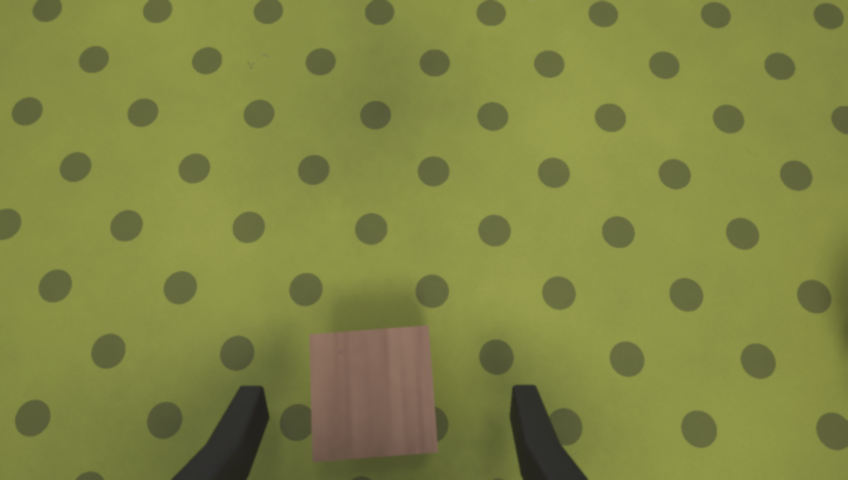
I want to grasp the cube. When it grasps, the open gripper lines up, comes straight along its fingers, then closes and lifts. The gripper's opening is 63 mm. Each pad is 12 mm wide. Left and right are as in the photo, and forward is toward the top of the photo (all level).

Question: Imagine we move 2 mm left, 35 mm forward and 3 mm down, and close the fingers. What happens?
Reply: The fingers miss it, and close on air.

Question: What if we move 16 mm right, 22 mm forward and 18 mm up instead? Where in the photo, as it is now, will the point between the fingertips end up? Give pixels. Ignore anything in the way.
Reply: [452, 313]

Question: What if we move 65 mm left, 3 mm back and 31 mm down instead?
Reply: [191, 404]

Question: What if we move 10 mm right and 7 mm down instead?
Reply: [426, 399]
